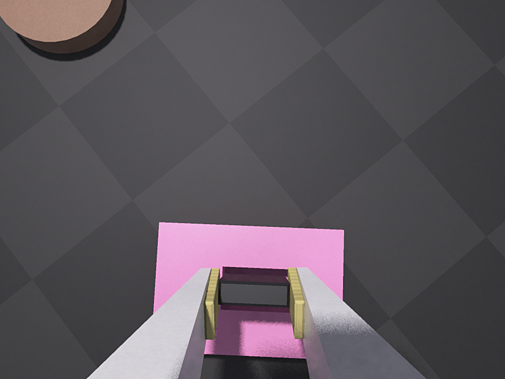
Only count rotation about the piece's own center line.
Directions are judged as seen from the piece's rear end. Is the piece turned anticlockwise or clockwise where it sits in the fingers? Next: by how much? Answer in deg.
Clockwise, 2.9°
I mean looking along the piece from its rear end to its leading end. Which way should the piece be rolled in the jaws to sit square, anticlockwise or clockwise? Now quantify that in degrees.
Anticlockwise, 2.9°
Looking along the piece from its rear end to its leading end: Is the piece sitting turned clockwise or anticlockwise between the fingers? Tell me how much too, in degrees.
Clockwise, 2.9°
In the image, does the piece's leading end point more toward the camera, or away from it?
Away
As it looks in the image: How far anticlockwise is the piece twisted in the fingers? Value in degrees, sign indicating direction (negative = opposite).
-2.9
